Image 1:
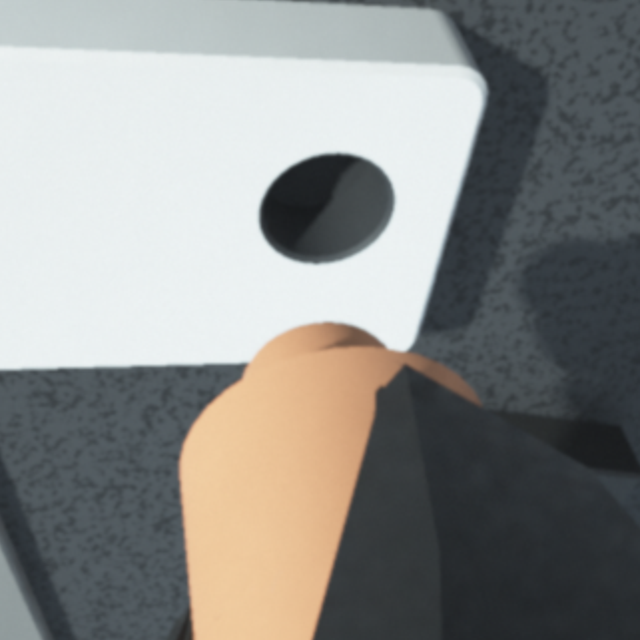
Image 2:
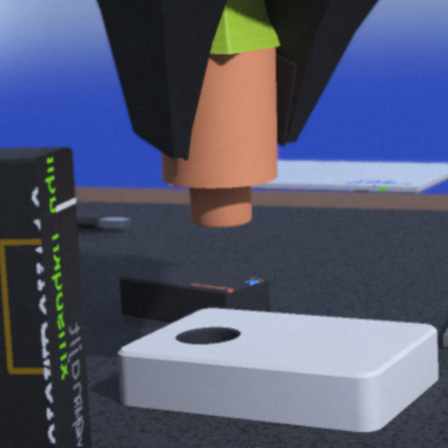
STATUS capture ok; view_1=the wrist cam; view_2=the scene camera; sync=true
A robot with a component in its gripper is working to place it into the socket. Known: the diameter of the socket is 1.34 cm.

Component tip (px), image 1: (318, 375)
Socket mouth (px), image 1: (327, 210)
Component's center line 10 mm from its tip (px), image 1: (337, 464)
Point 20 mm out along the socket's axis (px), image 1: (369, 344)
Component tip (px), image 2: (221, 220)
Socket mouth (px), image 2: (208, 335)
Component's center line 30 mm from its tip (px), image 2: (217, 82)
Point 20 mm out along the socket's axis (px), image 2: (203, 247)
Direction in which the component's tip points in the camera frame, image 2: [0.01, 0.99, 0.15]
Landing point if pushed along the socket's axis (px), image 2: (227, 341)
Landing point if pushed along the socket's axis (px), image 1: (268, 186)
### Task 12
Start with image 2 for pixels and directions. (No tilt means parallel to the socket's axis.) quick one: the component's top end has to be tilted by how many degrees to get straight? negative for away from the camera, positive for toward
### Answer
-2°
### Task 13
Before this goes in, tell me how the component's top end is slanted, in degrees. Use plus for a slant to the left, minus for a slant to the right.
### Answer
-2°
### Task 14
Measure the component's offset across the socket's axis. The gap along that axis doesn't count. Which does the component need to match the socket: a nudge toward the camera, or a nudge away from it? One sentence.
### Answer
It needs a nudge away from the camera.
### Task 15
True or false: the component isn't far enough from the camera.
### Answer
True
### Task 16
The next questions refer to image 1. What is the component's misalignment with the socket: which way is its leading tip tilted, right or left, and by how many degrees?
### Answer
Right, 2 degrees
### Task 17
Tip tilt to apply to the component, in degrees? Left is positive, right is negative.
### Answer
+2°
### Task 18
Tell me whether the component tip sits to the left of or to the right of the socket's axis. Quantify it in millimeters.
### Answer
Left, 5.1 mm
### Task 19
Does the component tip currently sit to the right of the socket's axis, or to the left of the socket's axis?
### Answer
Left
